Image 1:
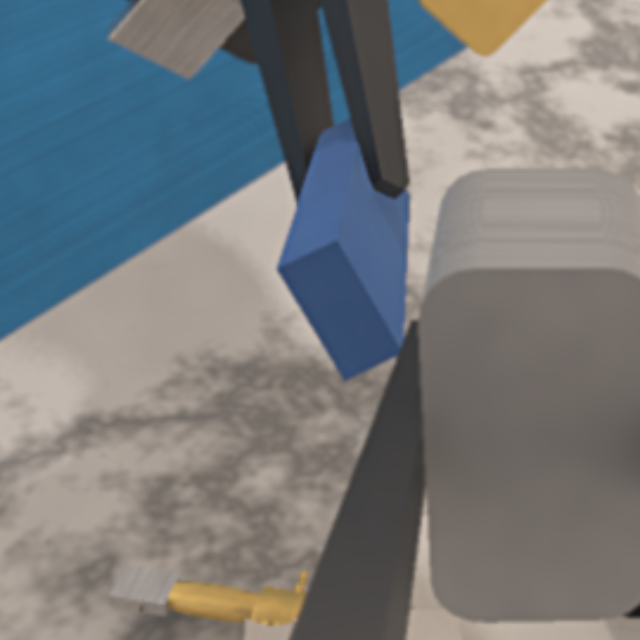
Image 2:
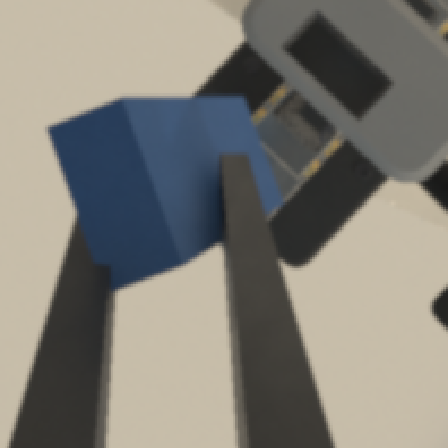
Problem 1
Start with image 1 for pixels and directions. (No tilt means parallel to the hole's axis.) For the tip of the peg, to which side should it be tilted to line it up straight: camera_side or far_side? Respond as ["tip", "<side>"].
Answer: ["tip", "far_side"]
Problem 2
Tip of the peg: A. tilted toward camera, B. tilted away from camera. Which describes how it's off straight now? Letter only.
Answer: A
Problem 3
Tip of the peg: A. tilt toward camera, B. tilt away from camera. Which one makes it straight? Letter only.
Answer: B
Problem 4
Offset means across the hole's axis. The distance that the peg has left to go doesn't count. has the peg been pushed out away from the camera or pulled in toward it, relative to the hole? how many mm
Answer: pushed out away from the camera, 5.9 mm
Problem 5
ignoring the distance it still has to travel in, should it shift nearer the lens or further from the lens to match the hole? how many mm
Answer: nearer the lens, 5.9 mm
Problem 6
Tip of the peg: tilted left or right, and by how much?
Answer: Right by 3.9°
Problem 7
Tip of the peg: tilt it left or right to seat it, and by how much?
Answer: Left by 3.9°
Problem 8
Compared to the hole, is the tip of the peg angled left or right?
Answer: Right.
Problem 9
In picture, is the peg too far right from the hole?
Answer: No
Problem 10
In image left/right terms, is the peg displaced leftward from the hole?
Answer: Yes
